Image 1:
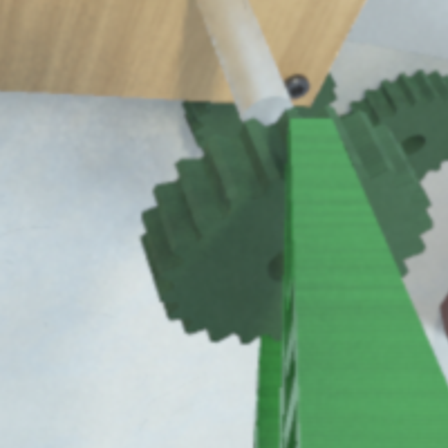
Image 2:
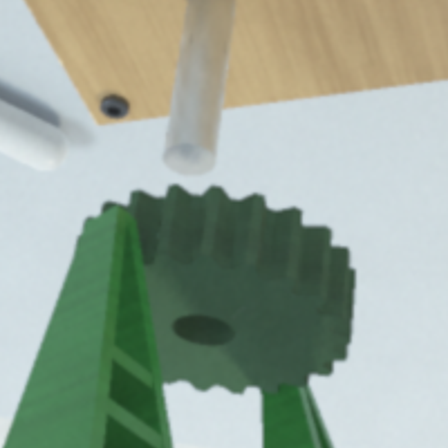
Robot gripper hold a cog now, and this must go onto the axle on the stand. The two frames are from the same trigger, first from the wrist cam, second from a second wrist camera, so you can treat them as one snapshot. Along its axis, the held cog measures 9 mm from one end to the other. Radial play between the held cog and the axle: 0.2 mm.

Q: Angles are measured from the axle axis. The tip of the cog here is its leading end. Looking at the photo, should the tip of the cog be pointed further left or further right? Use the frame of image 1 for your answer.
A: It should be pointed further right.
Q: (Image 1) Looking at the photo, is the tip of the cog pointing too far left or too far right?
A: It's pointing too far left.
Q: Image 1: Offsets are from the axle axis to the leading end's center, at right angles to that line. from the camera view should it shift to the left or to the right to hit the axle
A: to the right
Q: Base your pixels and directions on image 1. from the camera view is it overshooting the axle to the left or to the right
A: to the left
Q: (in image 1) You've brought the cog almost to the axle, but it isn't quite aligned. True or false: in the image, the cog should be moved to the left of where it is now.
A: False
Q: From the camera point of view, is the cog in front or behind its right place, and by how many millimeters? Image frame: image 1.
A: In front, 3 mm
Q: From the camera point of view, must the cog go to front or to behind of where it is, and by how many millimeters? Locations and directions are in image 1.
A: To behind, 3 mm
